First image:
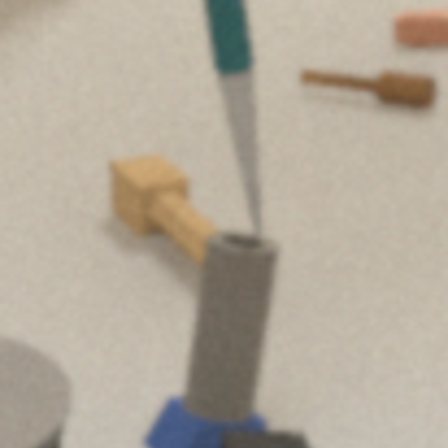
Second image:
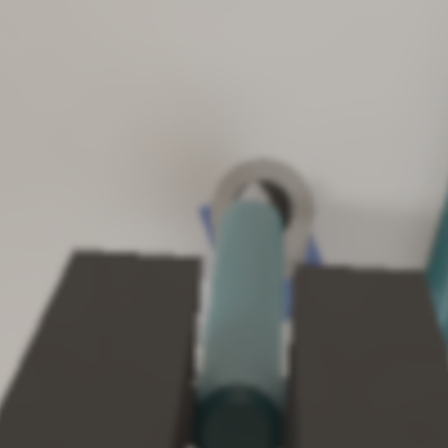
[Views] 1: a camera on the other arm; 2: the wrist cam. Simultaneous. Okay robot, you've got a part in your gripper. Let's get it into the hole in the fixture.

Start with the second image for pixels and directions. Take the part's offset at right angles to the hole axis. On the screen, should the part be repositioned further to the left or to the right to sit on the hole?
It should be repositioned further to the right.
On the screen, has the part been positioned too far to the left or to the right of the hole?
It has been positioned too far to the left.
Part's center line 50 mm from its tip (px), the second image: x=247, y=278
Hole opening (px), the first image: x=243, y=241
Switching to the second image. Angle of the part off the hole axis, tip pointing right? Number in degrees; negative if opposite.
0.5
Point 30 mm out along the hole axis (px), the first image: x=271, y=55
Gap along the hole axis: 1.4 mm
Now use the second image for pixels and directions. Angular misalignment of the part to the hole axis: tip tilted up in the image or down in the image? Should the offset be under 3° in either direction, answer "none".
Up
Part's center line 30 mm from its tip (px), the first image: x=231, y=48
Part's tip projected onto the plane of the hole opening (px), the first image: x=257, y=241
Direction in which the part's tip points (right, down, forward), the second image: [-0.02, 0.06, 1.00]
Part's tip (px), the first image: x=258, y=233
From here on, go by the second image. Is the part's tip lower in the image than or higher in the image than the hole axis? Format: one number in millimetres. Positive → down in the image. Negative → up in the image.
-2.4
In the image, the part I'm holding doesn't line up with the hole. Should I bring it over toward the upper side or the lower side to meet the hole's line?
lower
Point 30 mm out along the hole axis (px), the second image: x=263, y=174
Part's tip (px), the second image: x=254, y=187
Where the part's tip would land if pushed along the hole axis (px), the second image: x=254, y=188
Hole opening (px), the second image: x=262, y=210
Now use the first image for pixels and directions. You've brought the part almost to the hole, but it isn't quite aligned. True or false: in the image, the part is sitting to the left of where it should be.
False
